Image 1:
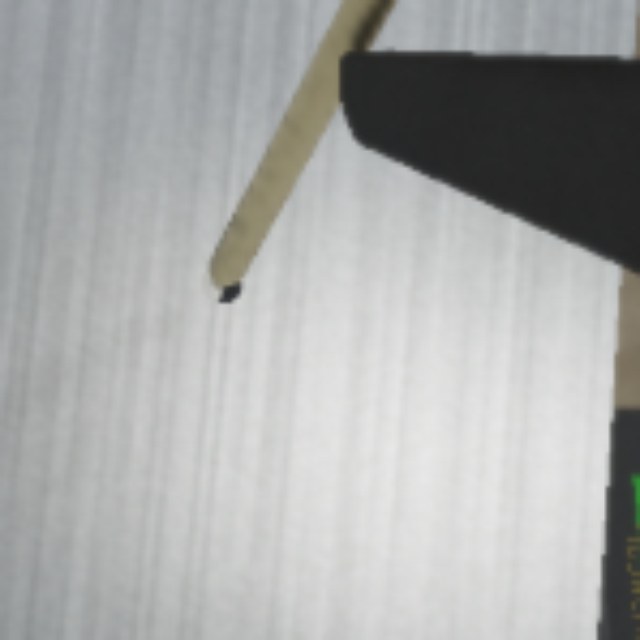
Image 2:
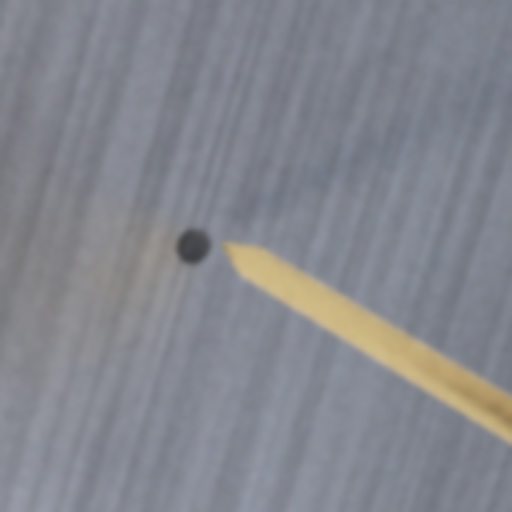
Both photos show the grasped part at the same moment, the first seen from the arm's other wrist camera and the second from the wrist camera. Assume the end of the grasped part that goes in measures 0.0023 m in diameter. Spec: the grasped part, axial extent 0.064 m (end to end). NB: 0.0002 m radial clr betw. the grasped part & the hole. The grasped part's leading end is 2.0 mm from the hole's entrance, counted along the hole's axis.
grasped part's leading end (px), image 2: (223, 244)
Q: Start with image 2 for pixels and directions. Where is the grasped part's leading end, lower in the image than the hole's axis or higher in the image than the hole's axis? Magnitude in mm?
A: 0.5 mm higher
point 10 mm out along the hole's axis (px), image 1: (284, 271)
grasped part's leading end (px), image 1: (217, 286)
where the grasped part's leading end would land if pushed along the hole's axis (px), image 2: (209, 241)
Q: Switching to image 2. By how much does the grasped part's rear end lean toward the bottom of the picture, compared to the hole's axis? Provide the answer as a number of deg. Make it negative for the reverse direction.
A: 15
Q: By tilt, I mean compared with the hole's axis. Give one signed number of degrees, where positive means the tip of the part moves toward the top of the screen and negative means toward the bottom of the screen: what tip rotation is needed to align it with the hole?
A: -15
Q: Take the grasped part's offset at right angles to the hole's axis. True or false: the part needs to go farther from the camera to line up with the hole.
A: False
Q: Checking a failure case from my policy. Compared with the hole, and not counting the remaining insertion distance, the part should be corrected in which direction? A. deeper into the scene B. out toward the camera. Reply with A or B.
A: B
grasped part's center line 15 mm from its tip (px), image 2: (360, 327)
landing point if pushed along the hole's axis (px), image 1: (205, 289)
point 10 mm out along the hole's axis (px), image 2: (267, 258)
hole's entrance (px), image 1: (222, 284)
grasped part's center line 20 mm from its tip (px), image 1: (280, 168)
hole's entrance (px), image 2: (193, 246)
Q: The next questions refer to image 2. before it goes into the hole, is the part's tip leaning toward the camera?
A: yes
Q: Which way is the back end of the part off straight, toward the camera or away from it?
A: Away from the camera, by 11°.
